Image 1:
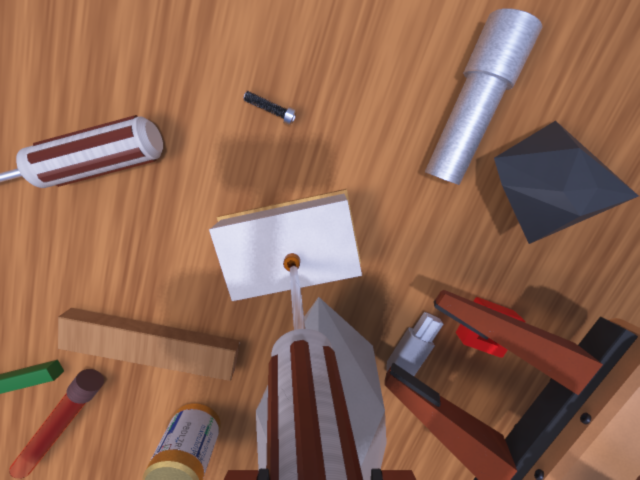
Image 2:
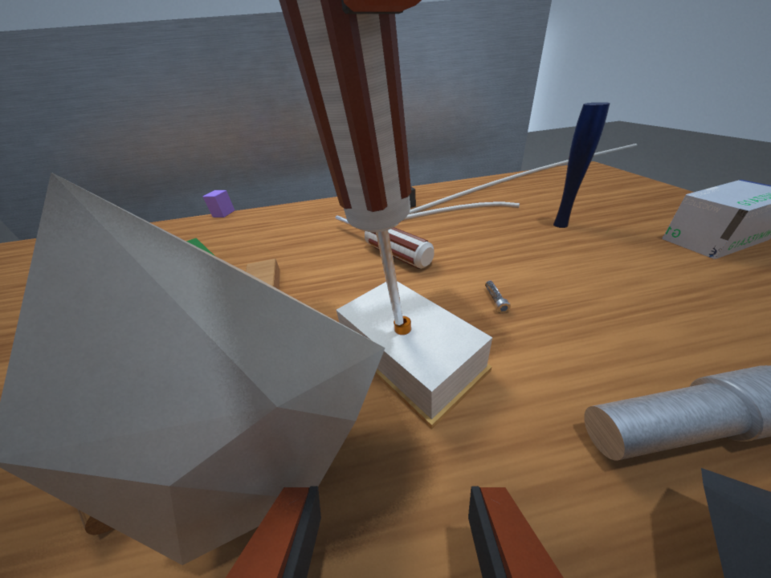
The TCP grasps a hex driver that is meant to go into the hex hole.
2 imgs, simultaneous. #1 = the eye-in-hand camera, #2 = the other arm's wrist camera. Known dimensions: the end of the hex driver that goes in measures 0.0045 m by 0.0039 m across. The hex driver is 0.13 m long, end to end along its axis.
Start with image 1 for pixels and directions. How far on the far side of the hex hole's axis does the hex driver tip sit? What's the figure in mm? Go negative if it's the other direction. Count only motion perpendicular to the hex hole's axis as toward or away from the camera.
2
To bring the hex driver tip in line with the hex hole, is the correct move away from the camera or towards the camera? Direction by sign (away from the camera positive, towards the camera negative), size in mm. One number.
-2
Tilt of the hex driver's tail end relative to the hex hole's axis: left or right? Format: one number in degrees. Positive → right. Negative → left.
8
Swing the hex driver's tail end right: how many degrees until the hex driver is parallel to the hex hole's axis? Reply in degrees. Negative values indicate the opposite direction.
-8
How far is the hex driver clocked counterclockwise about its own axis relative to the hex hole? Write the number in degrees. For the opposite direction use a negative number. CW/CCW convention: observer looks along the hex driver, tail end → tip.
-12
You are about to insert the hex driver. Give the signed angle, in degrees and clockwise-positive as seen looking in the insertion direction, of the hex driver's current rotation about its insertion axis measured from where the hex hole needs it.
+12°
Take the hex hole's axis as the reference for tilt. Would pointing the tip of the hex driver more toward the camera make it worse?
Yes
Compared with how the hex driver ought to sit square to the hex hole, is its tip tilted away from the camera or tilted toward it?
Toward it
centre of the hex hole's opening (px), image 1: (291, 264)
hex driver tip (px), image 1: (293, 269)
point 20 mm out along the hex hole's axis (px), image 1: (288, 279)
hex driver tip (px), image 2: (399, 321)
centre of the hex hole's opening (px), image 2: (402, 321)
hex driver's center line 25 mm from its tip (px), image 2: (392, 286)
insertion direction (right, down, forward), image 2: [0.07, 0.79, 0.61]
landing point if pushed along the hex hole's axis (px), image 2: (399, 324)
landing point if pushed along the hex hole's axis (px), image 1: (293, 268)
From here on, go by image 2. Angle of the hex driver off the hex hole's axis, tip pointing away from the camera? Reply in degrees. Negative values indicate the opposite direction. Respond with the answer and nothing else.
9
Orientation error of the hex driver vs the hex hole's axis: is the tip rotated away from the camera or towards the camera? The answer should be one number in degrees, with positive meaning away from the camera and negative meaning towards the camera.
9
